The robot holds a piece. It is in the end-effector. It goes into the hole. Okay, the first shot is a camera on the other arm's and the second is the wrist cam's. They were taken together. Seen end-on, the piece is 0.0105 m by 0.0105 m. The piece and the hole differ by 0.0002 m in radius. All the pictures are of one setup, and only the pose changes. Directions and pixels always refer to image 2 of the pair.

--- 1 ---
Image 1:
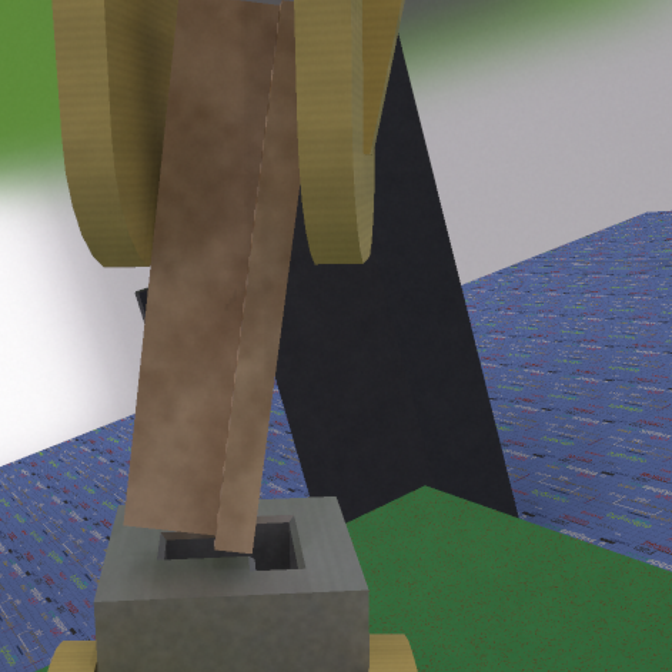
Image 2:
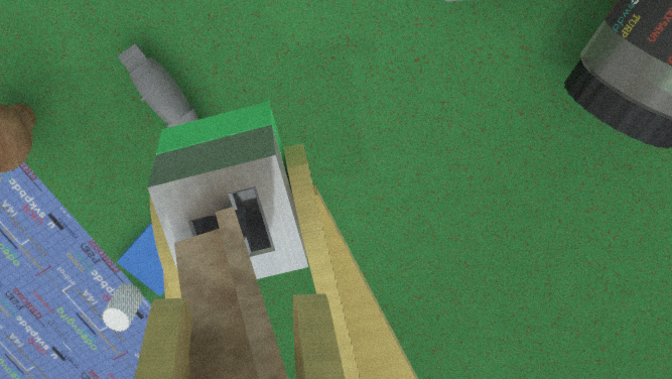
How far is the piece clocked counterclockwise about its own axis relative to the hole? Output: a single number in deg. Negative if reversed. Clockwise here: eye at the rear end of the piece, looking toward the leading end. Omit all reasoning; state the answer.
-1
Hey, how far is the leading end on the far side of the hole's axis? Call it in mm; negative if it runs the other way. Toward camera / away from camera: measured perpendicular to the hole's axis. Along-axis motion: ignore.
2
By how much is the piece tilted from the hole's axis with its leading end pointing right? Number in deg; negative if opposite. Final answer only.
-8
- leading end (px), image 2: [210, 244]
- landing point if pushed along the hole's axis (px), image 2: [210, 237]

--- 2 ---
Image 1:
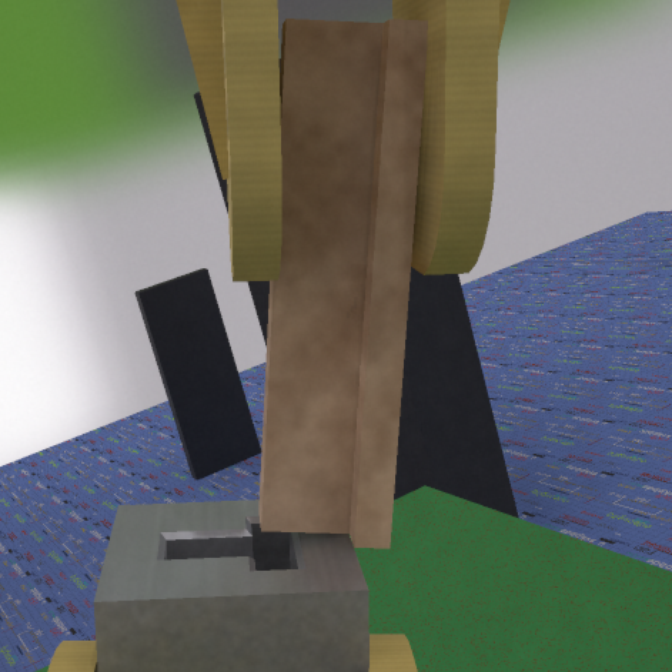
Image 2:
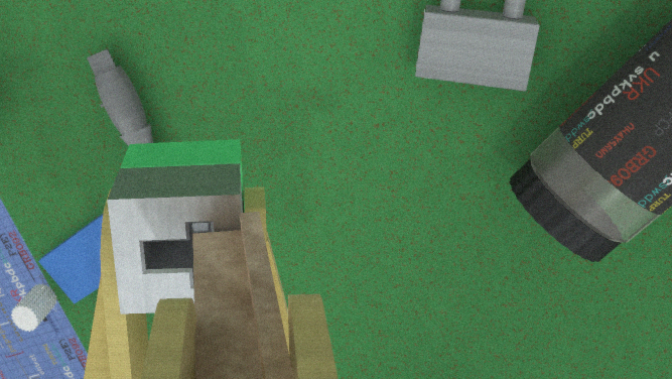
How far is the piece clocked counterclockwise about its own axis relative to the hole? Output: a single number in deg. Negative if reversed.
0
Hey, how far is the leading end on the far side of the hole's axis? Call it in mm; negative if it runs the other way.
-3
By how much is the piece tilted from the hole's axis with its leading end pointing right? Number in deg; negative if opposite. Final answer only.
-4
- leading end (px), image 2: [227, 244]
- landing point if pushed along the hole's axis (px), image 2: [227, 242]

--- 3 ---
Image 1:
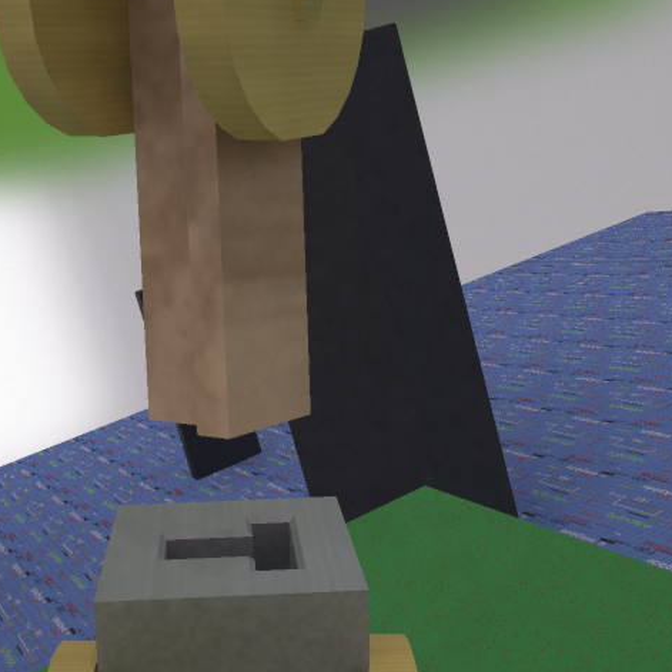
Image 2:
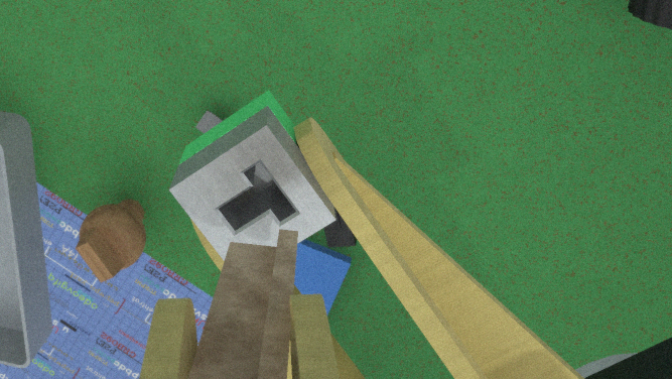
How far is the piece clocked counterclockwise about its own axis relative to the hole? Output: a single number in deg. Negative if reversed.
-39
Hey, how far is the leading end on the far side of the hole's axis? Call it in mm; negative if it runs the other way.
4
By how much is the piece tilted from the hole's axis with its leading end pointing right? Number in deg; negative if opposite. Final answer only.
3
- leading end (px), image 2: [262, 258]
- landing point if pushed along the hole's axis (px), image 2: [264, 225]

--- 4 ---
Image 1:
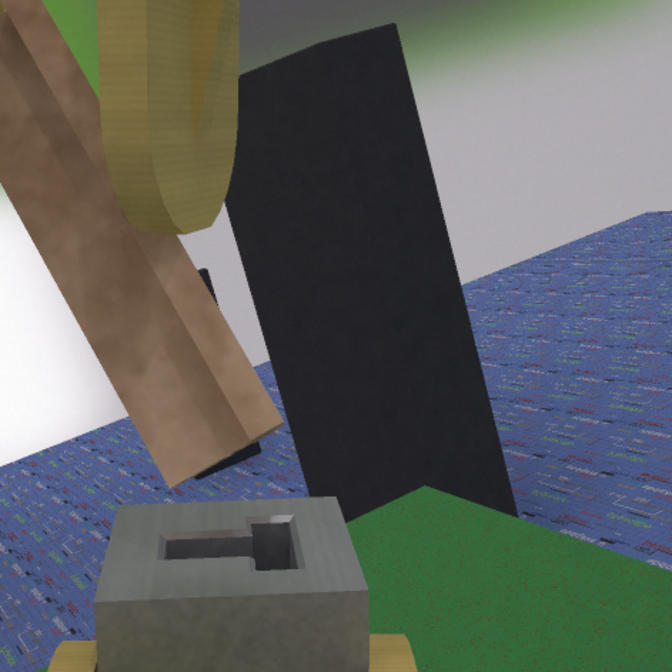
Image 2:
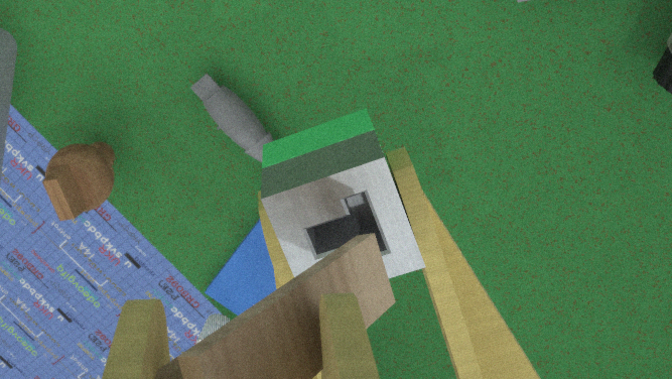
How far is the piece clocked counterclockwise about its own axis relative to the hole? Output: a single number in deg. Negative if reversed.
1
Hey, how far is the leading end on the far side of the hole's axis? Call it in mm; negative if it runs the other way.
2
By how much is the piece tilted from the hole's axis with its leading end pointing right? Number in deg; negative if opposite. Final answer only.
30
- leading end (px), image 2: [354, 270]
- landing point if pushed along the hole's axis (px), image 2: [348, 243]
